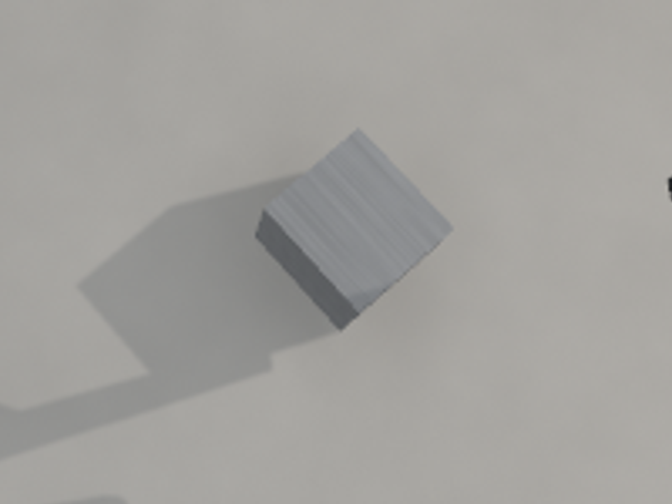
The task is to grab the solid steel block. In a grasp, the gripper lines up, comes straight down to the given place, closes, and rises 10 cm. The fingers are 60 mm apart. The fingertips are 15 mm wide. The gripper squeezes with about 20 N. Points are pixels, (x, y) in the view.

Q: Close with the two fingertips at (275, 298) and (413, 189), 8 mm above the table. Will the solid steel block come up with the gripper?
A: Yes.
